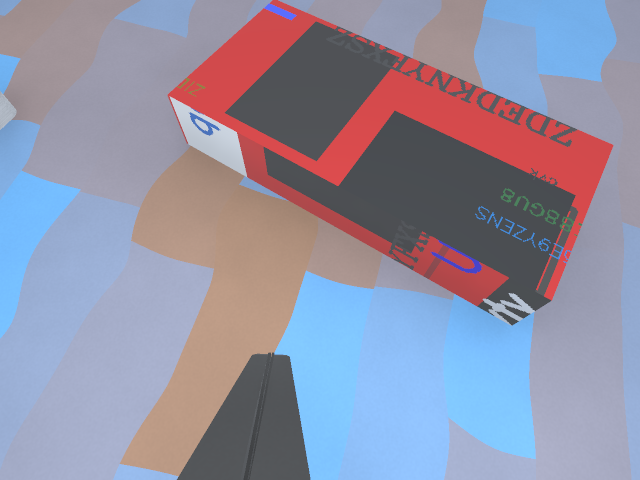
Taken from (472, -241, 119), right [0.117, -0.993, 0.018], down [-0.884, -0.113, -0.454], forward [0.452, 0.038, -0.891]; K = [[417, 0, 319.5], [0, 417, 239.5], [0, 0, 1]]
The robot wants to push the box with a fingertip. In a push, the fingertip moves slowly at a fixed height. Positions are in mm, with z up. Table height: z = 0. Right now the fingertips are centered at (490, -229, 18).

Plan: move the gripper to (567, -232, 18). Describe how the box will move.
It slides, and turns clockwise by about 20° (seen from above).

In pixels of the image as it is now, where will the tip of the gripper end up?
(322, 117)

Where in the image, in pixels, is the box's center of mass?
(379, 144)

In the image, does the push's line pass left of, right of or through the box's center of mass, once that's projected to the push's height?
Left of it

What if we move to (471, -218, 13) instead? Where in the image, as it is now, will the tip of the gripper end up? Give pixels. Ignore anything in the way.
(214, 444)
